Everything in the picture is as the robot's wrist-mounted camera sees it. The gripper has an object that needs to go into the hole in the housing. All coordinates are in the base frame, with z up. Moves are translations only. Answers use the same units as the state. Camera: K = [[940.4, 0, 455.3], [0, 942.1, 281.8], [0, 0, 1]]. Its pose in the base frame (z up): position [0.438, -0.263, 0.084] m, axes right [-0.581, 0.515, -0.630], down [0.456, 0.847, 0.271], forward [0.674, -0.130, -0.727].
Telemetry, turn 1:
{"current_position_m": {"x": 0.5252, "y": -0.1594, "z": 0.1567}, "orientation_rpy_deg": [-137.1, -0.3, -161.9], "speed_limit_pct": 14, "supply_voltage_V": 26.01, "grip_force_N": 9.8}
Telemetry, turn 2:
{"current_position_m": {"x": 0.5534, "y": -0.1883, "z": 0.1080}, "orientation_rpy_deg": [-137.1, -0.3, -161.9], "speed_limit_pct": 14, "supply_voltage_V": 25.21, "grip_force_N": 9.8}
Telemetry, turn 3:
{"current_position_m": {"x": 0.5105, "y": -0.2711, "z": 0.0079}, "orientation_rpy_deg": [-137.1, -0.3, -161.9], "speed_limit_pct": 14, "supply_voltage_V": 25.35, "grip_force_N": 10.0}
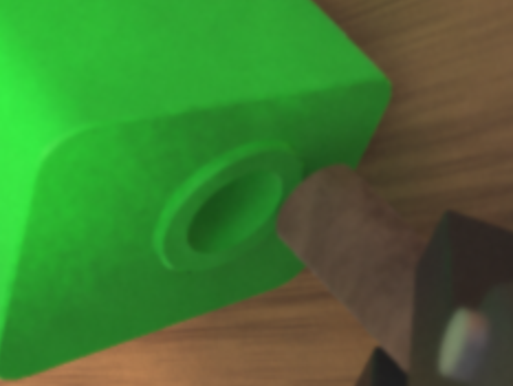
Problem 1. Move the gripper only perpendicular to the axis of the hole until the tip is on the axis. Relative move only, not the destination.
{"x": 0.0004, "y": 0.0001, "z": 0.0103}

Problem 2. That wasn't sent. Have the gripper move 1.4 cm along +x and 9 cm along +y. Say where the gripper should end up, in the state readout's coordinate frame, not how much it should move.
{"x": 0.5245, "y": -0.1811, "z": 0.0079}
